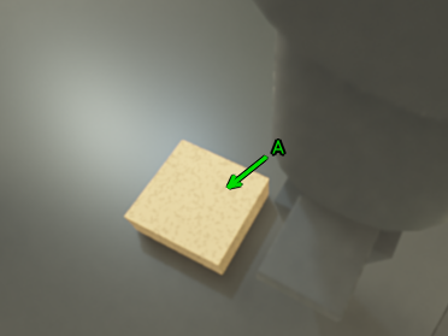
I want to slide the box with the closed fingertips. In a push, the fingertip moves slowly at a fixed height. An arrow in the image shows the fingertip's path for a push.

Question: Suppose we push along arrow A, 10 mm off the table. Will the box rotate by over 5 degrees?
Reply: No.
